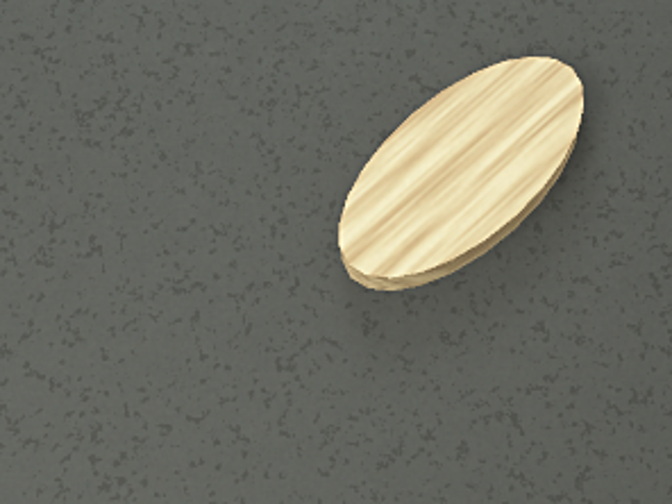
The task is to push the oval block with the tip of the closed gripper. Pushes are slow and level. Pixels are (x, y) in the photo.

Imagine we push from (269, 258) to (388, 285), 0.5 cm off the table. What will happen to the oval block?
It slides, and turns counterclockwise by about 15° (seen from above).
